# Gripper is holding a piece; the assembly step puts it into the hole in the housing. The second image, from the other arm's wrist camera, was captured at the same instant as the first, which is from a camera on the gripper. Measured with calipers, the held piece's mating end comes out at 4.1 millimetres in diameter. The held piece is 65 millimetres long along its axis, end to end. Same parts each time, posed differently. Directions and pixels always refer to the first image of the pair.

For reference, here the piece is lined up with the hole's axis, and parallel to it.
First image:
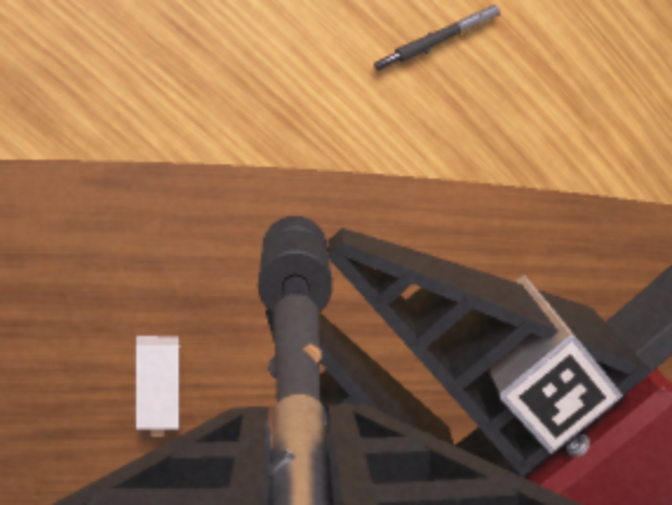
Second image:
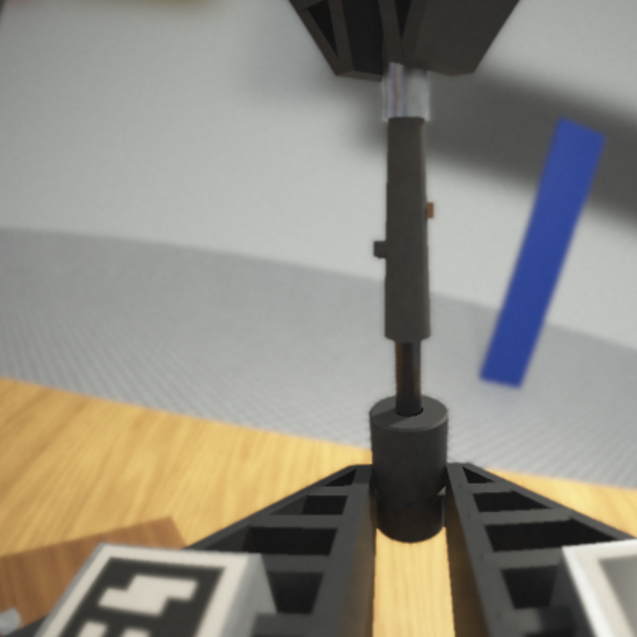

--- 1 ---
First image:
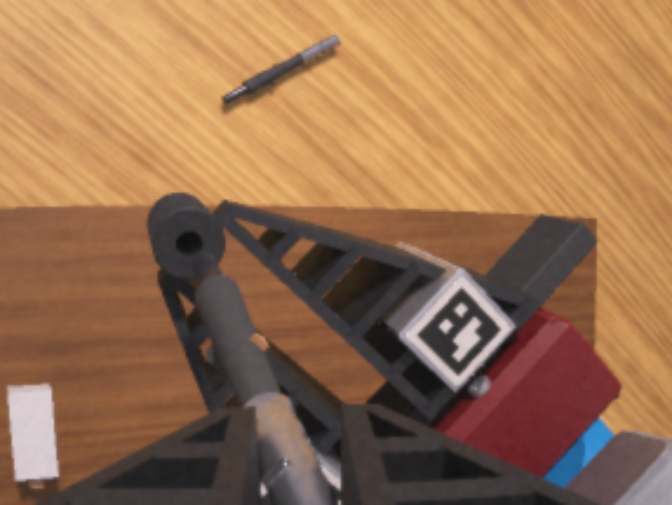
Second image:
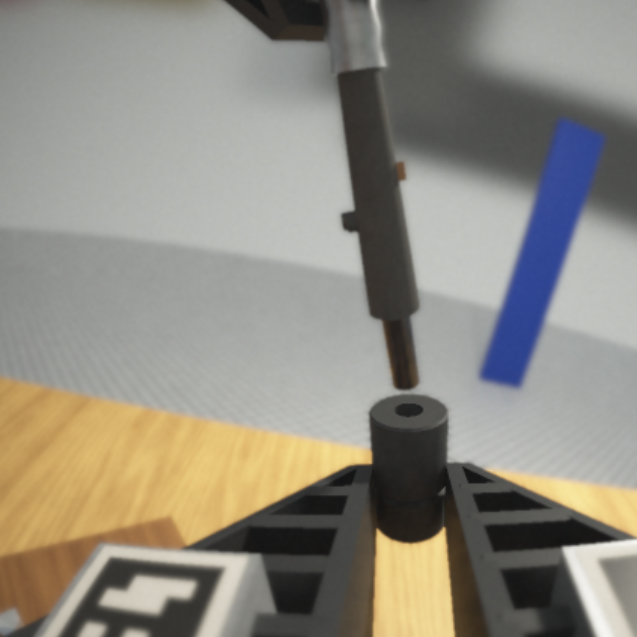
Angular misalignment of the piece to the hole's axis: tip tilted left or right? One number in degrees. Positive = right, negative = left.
-2.4

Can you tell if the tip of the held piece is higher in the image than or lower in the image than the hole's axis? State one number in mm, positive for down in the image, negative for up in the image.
2.2
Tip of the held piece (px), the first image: [204, 263]
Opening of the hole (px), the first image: [189, 244]
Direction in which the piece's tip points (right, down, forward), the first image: [-0.31, -0.49, 0.82]

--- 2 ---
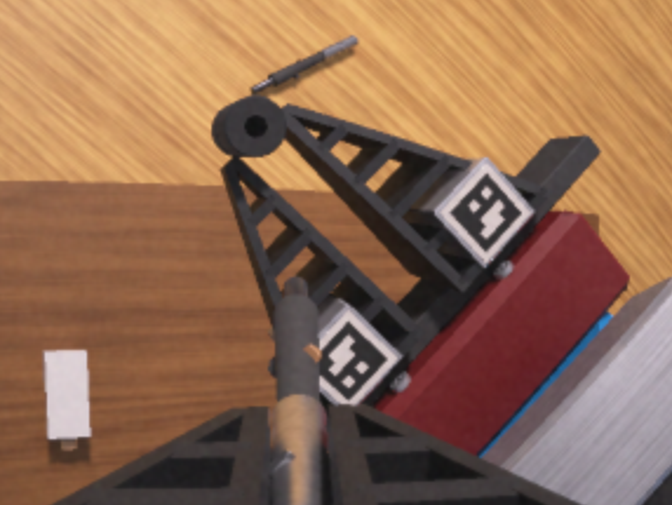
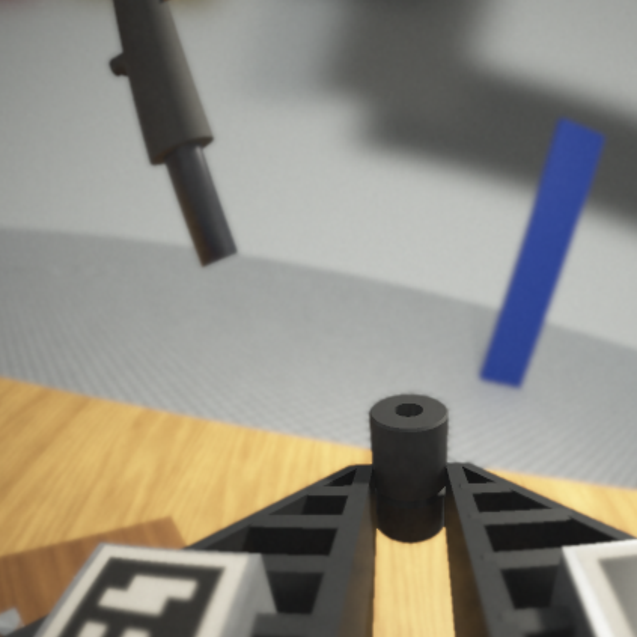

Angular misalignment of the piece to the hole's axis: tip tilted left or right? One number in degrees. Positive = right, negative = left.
12.6

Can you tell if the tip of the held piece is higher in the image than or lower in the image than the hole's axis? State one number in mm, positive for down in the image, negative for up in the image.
27.7
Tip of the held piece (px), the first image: [295, 287]
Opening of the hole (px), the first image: [256, 126]
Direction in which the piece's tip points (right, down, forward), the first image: [-0.05, -0.41, 0.91]

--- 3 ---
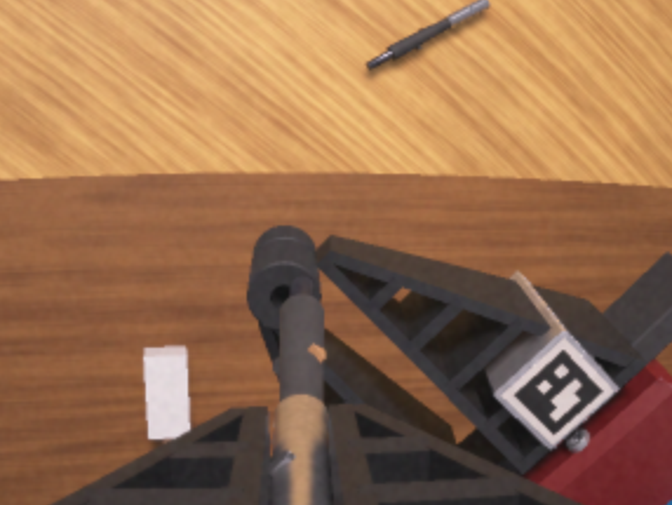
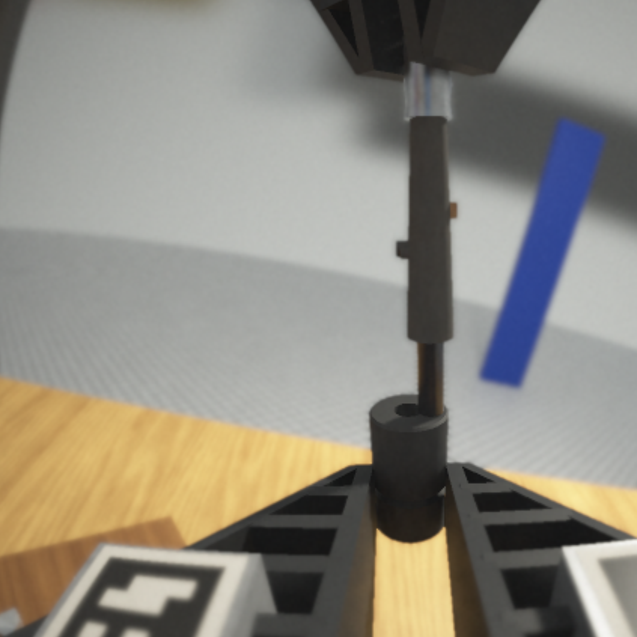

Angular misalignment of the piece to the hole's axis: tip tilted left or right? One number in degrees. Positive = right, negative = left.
1.1

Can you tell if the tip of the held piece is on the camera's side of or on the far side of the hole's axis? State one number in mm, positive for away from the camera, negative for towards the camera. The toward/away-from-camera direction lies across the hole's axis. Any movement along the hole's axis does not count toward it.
-1.9
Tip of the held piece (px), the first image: [302, 287]
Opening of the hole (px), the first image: [284, 297]
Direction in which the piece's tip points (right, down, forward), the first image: [-0.03, -0.41, 0.91]
